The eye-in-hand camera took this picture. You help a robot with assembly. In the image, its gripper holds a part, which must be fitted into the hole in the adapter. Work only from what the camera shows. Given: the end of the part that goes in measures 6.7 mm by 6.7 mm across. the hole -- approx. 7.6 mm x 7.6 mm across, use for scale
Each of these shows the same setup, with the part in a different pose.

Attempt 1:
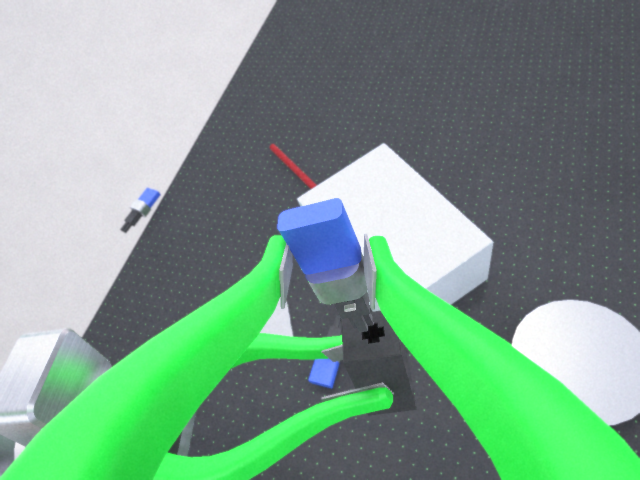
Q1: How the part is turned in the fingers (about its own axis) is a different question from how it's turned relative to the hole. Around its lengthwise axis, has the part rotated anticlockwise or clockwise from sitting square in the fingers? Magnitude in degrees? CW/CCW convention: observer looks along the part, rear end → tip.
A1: 0°

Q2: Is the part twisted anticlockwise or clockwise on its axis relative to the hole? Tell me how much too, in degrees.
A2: clockwise, 2°

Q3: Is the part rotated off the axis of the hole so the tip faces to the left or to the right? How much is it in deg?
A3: right, 4°

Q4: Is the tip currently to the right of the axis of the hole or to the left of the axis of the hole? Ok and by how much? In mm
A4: left, 2.0 mm
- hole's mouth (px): [373, 332]
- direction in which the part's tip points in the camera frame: [0.33, 0.64, 0.70]

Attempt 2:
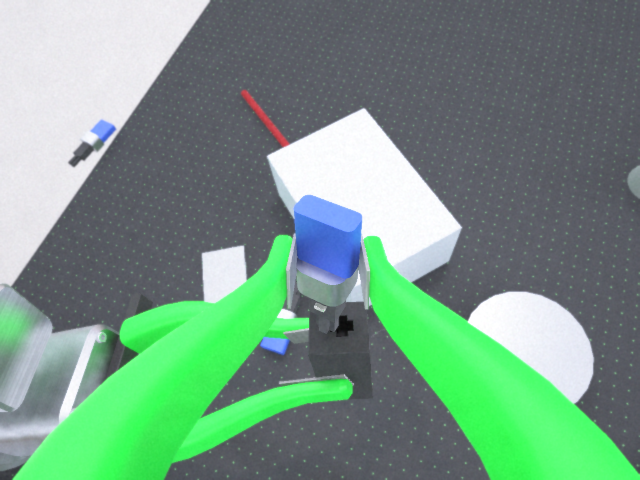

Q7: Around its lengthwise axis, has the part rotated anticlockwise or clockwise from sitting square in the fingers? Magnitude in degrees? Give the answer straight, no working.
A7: clockwise, 29°

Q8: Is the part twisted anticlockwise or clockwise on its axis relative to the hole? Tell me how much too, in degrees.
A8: clockwise, 29°

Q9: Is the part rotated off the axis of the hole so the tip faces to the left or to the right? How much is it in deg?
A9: left, 7°

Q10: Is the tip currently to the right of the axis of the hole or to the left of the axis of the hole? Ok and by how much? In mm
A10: left, 4.6 mm
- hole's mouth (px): [341, 325]
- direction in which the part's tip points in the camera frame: [0.01, 0.66, 0.75]

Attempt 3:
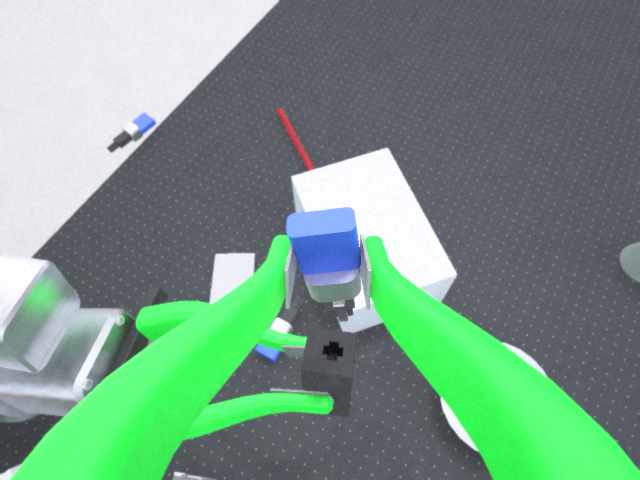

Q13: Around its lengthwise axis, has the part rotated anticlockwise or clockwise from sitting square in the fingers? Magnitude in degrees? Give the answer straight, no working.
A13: anticlockwise, 3°

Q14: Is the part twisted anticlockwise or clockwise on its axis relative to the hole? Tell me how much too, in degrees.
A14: anticlockwise, 10°

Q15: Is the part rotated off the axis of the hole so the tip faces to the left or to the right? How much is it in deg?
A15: right, 7°

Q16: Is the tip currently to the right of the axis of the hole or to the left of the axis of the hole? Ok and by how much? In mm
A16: right, 3.5 mm
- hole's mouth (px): [333, 350]
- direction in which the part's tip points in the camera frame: [0.15, 0.55, 0.82]

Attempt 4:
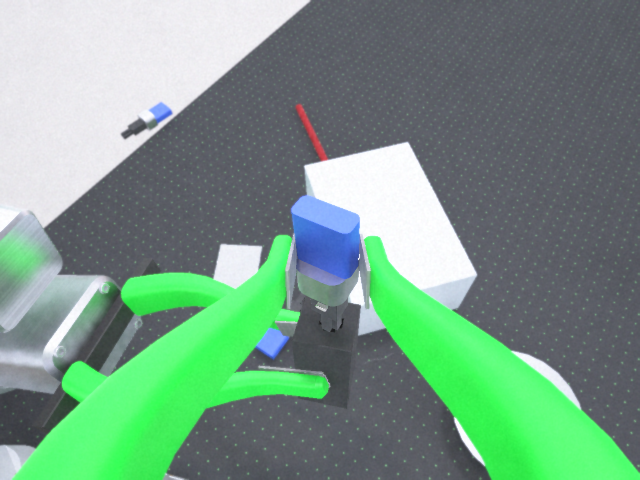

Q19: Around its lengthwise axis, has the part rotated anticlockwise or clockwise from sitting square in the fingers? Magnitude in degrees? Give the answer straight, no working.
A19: clockwise, 30°

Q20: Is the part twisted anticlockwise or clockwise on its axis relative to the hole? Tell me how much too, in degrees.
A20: clockwise, 18°

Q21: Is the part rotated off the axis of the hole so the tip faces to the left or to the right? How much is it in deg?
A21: right, 2°

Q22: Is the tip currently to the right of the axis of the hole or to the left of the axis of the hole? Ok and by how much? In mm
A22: left, 0.2 mm
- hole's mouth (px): [331, 321]
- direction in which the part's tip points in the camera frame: [0.04, 0.65, 0.76]

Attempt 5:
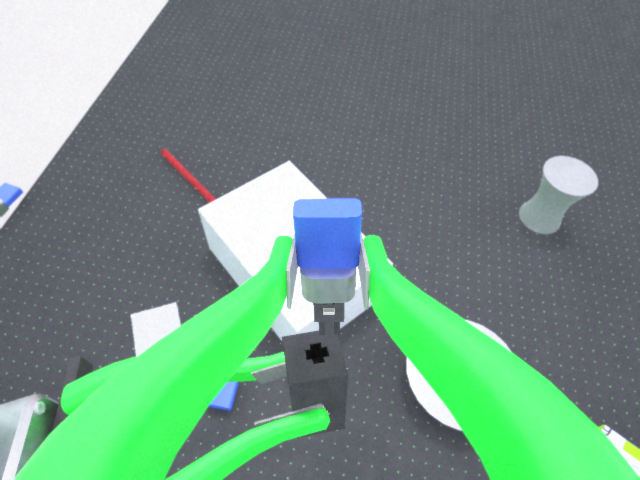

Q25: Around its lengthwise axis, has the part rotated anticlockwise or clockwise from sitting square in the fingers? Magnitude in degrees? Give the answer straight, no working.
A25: 0°

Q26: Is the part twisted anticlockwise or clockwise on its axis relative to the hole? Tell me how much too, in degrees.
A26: clockwise, 11°

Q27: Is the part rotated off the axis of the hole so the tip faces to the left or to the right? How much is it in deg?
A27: right, 1°

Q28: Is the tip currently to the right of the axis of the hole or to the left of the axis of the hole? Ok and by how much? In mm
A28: right, 4.4 mm
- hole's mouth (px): [317, 352]
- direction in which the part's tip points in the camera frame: [0.02, 0.72, 0.69]

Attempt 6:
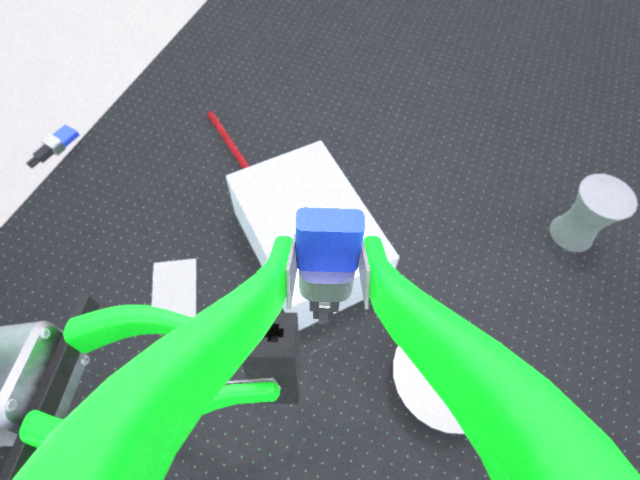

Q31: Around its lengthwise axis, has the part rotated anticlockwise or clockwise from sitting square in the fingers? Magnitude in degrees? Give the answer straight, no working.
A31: 0°

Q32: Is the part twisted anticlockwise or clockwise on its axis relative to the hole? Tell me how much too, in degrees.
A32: 0°

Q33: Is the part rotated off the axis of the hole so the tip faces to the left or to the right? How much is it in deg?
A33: left, 1°

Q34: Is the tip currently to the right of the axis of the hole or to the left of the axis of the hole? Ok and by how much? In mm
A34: right, 18.1 mm
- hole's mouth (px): [273, 332]
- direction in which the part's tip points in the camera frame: [-0.03, 0.57, 0.82]
